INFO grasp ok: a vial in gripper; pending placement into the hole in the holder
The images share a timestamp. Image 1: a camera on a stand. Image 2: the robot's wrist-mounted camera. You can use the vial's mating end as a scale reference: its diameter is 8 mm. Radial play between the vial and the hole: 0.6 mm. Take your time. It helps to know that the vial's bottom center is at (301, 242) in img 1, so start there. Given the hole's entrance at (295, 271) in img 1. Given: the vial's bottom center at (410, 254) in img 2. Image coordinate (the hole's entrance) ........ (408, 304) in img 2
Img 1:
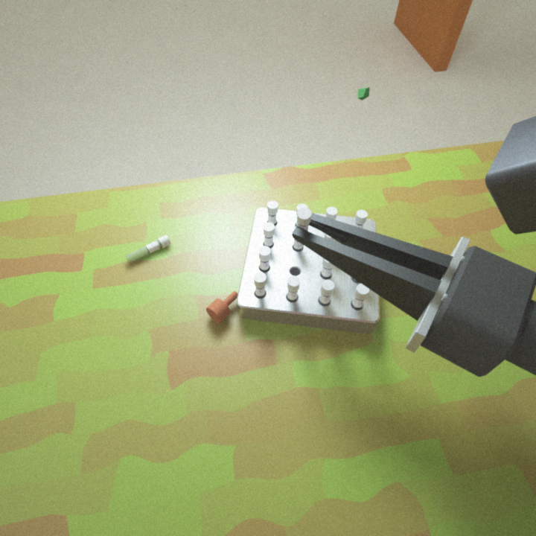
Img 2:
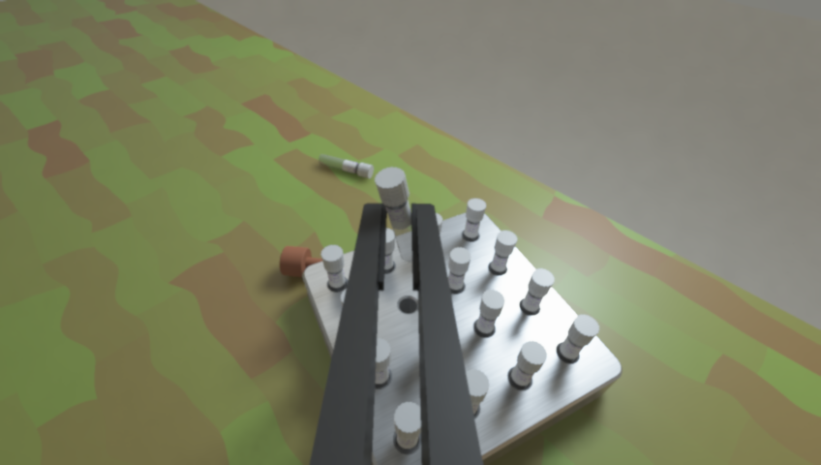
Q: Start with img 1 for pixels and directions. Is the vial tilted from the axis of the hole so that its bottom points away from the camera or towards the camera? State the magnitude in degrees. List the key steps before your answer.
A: Bottom at (301, 242)
30 mm back along its center line: (303, 222)
If it were straight, that would be at (305, 216)
The difference has a component of 5.9 px towards the camera
At about 1.01 px/mm, that's 5.9 / 1.01 = 5.8 mm
Its back end leans asin(5.8 / 30) = 11° that way, so its bottom points away from the camera
Final answer: 11 deg away

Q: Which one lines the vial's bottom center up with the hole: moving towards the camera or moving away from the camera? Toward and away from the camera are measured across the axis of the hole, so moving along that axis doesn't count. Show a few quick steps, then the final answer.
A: Img 1: bottom at (301, 242), hole at (295, 271)
Img 2: bottom at (410, 254), hole at (408, 304)
Let g be the gap along the axis, d the offset away from img 1's camera, and s the offset to the right in img 1
s ≈ 2.9 mm
In img 1 it looks 23.2 mm out along the axis: 0.59 g + 0.81 d - 0.01 s = 23.2
In img 2 it looks 0.1 mm across the axis (right is positive): 0.88 d + 0.47 s = 0.1
Solving: g = 41.3 mm, d = -1.4 mm
Final answer: away

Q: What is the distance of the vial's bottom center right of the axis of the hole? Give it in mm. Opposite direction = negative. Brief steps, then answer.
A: Bottom at (301, 242), hole at (295, 271)
Gap along the axis ≈ 41.6 mm
Pushed straight in, it lands at (298, 272)
Its miss has a component of 3.3 px right
Scale that way ≈ 1.14 px/mm
Offset = 3.3 / 1.14 = 2.9 mm
Final answer: 2.9
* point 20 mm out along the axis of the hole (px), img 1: (296, 257)
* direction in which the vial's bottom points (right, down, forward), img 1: [0.03, 0.43, 0.90]
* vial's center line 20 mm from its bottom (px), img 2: (401, 222)
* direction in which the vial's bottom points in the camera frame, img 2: [0.16, 0.63, 0.76]
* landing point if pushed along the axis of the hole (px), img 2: (407, 310)

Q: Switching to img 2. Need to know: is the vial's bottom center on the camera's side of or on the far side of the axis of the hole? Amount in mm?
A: 3.2 mm to the camera's side
